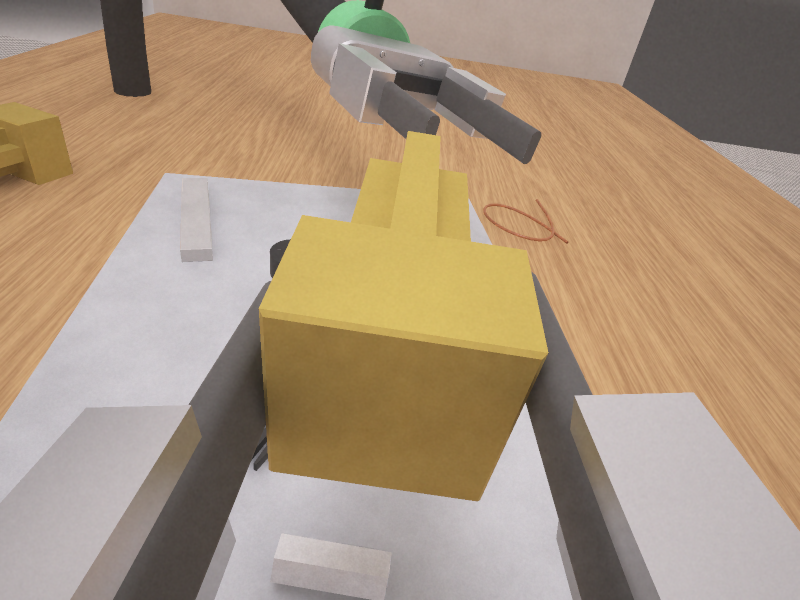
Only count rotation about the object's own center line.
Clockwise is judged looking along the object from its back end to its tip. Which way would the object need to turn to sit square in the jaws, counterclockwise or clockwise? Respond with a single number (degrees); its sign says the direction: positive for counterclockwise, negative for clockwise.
12
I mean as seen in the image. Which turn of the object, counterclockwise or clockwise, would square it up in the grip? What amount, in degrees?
12 degrees counterclockwise
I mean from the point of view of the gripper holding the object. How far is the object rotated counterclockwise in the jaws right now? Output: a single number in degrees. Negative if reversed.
-12
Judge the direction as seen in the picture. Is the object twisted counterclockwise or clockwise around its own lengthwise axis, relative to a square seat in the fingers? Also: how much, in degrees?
12 degrees clockwise
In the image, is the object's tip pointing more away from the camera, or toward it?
away
